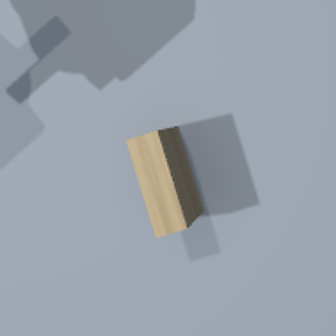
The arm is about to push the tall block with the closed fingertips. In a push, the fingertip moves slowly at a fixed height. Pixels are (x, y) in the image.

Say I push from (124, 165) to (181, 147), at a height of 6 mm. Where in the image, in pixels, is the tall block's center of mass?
(168, 178)

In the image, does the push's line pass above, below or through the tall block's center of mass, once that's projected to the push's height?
Above it

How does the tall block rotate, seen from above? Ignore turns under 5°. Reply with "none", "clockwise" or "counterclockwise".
clockwise
